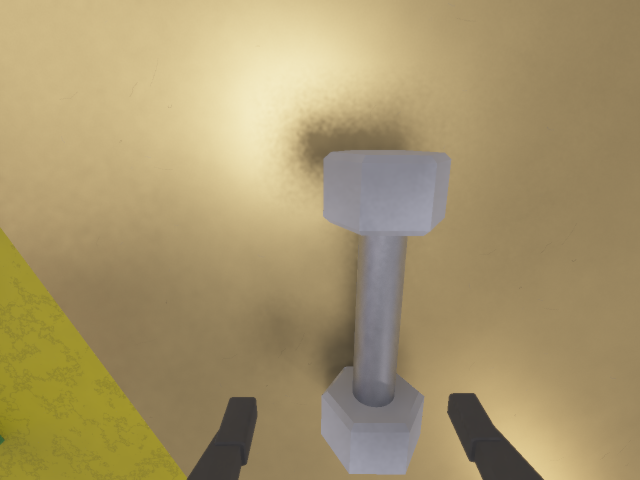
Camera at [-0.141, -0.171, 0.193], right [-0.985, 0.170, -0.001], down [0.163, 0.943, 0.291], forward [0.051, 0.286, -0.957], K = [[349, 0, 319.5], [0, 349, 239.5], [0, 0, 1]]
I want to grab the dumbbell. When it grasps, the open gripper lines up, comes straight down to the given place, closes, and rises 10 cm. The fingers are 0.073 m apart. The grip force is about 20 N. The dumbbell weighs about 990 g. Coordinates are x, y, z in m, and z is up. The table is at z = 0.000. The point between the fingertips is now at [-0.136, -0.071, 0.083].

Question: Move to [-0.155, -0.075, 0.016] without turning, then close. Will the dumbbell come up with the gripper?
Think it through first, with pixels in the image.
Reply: Open fingertips: [309, 306] and [439, 304]
Their height above the table: 0.016 m
Way in: clear.
The fingers overlap it by 0.022 m from their tips.
Width at the pads: 0.023 m
Once gripped, the pads press on it head-on.
Weight: about 990 g
Center of mass: [378, 313], 0.000 m horizontally from the middle of where it's gripped
The pads can hold that.
Answer: Yes

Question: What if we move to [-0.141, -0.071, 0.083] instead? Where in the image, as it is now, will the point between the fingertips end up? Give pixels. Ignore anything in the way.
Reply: [364, 403]
